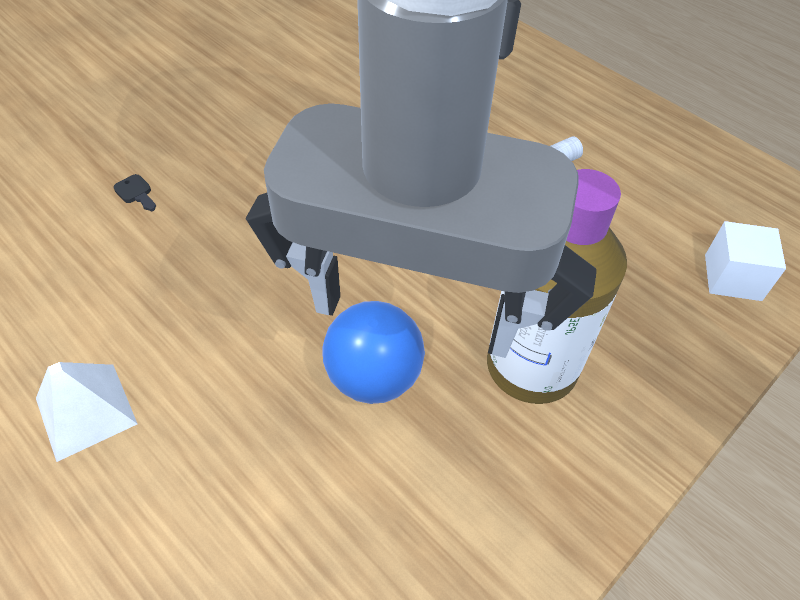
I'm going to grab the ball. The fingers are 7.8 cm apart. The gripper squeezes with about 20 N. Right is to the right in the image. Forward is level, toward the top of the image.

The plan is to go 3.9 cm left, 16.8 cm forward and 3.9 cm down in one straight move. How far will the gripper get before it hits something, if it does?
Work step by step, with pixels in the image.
Path of the gripper's tip: (412, 324) to (350, 151)
Height above the table: 10.3 cm to 6.4 cm
Nothing is in the way.
Answer: All the way
